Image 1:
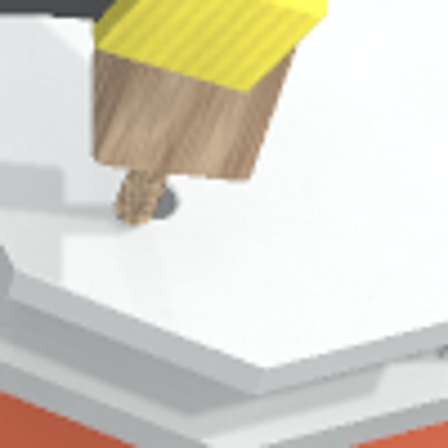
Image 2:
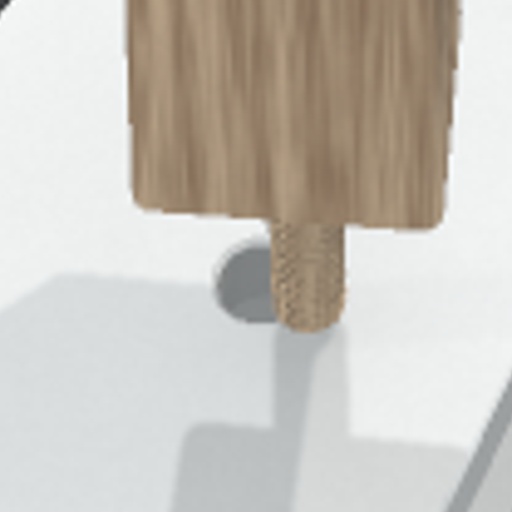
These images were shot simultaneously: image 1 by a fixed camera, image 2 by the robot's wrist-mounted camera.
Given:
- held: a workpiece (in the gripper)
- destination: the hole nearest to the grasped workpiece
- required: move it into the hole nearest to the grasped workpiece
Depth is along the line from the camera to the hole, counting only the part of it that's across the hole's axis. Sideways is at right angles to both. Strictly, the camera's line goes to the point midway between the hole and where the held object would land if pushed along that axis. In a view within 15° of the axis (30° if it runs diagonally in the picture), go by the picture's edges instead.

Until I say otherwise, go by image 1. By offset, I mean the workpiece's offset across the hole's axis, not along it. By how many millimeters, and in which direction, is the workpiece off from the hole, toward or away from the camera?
5 mm toward the camera
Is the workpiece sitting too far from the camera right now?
No
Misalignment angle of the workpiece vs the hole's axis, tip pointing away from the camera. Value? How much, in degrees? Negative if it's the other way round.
-1
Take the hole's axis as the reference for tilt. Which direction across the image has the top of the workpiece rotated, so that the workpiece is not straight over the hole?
Right
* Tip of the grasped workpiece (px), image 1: (133, 210)
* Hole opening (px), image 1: (151, 198)
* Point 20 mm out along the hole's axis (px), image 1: (178, 117)
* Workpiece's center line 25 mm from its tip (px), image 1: (172, 108)
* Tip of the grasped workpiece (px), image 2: (309, 303)
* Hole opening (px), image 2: (262, 280)
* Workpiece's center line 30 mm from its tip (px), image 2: (301, 39)
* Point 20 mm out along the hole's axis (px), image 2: (257, 120)
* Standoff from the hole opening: 2 mm
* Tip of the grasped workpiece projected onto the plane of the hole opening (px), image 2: (309, 317)
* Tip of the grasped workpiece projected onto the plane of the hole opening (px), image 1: (130, 218)
